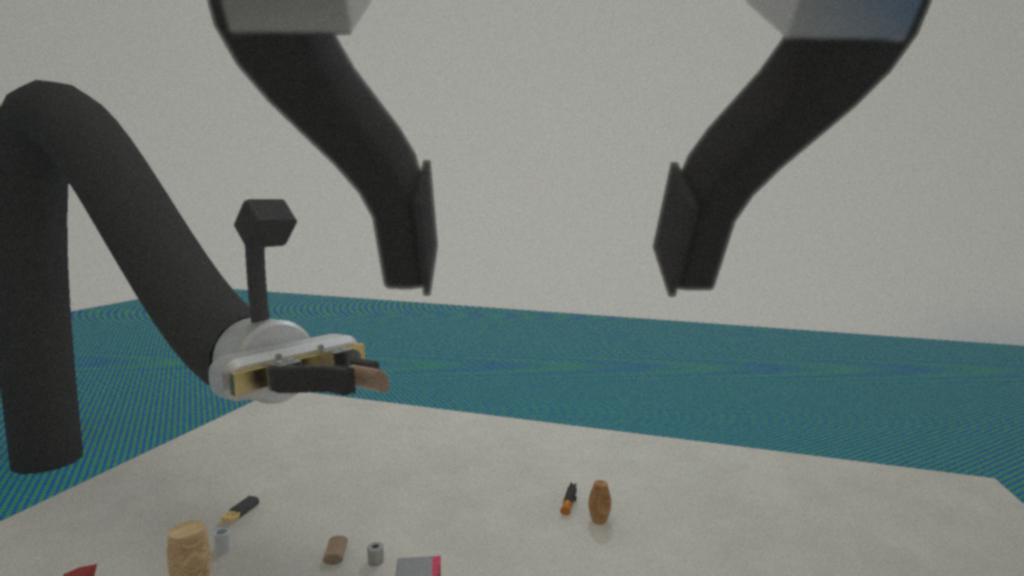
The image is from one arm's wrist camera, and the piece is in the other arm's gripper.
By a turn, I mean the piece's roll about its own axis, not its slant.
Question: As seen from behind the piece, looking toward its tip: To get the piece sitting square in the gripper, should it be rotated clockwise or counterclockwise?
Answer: counterclockwise

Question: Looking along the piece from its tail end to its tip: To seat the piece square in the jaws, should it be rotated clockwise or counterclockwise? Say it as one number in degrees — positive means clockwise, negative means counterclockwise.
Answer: -27

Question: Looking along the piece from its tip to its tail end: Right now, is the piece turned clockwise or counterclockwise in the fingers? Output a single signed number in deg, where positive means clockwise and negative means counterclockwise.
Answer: -27

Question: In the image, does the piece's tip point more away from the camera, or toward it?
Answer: toward
